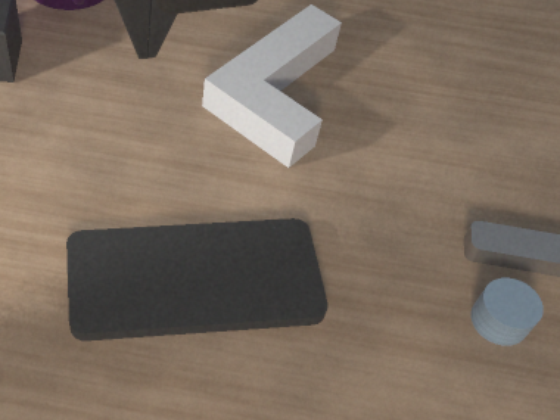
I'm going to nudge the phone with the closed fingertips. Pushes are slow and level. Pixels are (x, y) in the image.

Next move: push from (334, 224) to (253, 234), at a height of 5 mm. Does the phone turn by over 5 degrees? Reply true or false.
true
